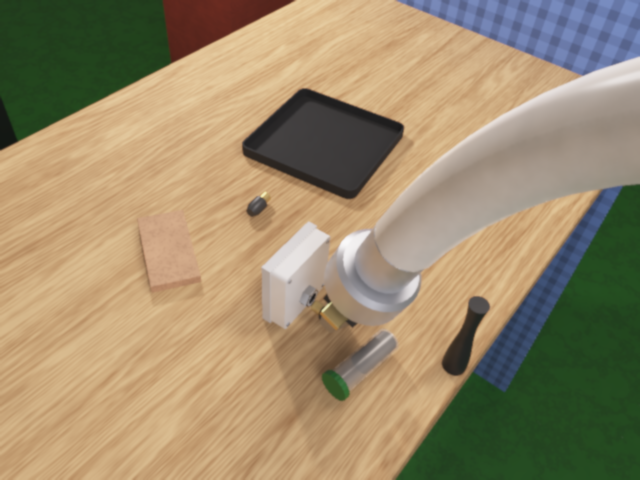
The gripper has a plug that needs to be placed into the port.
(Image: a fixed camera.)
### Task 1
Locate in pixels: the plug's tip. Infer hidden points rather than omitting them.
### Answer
(313, 304)

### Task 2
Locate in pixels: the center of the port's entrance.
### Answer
(312, 298)

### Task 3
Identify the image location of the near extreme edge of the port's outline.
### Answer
(310, 297)

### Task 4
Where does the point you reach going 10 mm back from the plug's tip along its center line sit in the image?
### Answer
(320, 309)

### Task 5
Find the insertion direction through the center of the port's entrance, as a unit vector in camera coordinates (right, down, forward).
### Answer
[-0.82, -0.45, 0.35]

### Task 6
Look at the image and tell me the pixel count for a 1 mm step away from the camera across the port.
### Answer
0.3

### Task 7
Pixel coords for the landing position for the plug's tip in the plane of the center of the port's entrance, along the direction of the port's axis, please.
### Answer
(311, 303)

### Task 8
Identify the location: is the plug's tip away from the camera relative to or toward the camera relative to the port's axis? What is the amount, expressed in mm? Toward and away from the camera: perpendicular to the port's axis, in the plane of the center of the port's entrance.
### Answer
Unclear from this view: probably between 1.0 mm toward and 13.0 mm away. I'd look again from closer, or from another side.

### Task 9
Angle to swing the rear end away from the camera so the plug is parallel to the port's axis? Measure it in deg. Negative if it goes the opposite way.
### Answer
2

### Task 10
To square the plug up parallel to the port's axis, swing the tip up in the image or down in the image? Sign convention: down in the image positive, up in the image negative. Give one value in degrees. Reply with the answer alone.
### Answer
4
